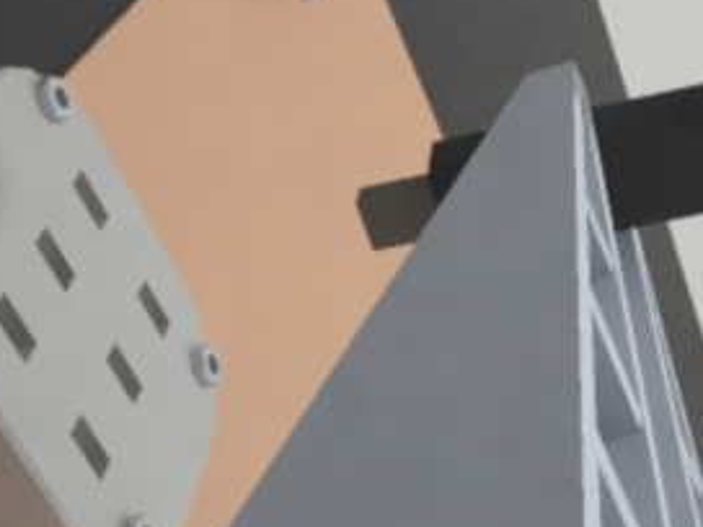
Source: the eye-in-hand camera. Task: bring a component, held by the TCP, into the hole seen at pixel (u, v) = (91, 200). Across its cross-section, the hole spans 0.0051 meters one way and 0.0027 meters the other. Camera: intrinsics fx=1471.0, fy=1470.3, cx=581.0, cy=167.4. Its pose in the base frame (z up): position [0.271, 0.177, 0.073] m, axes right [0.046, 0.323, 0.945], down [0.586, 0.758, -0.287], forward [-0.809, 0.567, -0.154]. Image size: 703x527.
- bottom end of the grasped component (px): (365, 219)
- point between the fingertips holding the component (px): (581, 150)
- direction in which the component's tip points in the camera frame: [-0.97, 0.21, 0.11]
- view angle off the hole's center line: 63°
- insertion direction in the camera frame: [-0.95, 0.29, 0.15]
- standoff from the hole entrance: 25.8 mm
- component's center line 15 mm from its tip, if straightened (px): (543, 165)
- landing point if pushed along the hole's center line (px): (76, 308)
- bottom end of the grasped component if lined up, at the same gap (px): (362, 114)
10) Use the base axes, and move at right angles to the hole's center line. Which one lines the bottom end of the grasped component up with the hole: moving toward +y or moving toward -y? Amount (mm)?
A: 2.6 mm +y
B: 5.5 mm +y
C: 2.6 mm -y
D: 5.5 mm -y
C
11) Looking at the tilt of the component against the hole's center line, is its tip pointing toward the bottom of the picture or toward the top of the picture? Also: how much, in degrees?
up, 5°
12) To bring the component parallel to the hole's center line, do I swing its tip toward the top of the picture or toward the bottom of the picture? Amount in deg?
down, 5°
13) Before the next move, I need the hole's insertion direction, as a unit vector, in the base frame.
[0.00, 0.00, -1.00]
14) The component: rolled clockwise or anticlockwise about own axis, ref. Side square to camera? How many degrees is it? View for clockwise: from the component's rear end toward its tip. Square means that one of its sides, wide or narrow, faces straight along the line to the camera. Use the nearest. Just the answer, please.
anticlockwise, 28°
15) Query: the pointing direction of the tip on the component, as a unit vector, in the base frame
[-0.02, -0.09, -1.00]
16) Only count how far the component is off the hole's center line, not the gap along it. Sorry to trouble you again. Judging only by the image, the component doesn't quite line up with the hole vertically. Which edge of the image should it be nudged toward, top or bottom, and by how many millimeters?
Top, 8.3 mm
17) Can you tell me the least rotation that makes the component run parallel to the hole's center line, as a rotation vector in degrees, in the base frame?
[5, -1, 0]
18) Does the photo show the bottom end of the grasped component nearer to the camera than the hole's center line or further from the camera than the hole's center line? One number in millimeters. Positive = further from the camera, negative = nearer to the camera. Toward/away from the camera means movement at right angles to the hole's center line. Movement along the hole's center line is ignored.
-8.3
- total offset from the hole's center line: 11.7 mm
